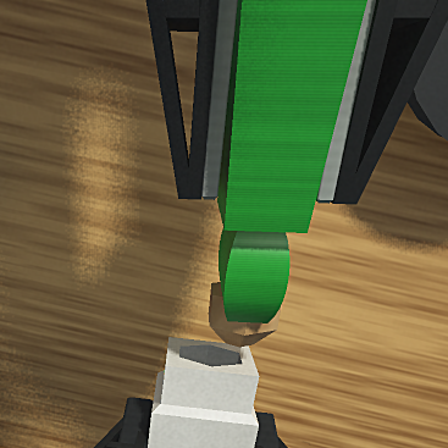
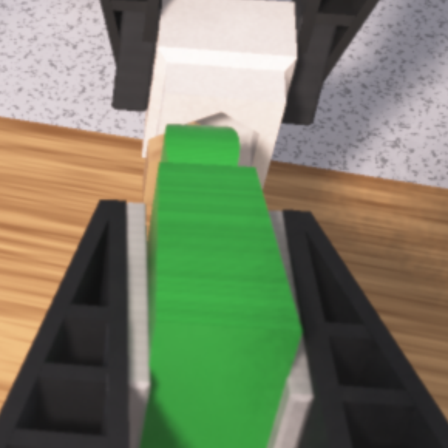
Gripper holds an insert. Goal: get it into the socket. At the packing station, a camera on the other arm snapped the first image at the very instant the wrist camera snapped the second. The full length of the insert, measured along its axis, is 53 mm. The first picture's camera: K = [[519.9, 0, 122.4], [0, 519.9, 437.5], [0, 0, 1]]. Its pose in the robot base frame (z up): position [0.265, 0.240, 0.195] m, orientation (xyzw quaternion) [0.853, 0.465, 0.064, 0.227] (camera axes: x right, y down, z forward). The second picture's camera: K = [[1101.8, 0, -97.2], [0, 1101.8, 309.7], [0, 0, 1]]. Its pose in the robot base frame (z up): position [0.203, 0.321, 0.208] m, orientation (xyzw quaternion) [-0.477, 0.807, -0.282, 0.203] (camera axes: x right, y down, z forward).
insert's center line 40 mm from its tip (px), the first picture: (277, 73)
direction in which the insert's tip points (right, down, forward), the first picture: [-0.01, 0.84, 0.55]
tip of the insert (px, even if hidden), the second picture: (186, 145)
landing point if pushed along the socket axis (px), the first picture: (234, 363)

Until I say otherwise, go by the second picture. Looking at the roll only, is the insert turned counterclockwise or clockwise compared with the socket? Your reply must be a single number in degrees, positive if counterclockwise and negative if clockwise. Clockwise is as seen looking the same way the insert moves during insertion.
0.3
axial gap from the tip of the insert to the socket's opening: 0.42 cm

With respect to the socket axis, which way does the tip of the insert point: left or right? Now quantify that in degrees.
left, 3.8°
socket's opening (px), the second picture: (214, 148)
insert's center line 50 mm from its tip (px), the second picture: (204, 404)

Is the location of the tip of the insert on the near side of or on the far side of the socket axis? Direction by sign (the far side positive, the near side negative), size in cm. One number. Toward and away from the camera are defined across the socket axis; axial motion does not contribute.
-0.41

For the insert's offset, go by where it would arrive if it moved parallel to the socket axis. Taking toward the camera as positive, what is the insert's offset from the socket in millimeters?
4.1 mm

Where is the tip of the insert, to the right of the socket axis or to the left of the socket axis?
left
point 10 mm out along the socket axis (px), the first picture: (218, 302)
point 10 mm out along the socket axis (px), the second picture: (213, 194)
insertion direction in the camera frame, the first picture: [-0.08, 0.88, 0.46]
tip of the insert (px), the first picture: (238, 341)

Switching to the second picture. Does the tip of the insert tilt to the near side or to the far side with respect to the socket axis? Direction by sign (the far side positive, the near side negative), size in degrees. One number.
5.7

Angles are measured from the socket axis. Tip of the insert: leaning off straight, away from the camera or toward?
Away
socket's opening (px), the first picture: (210, 354)
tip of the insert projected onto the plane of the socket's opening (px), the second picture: (187, 126)
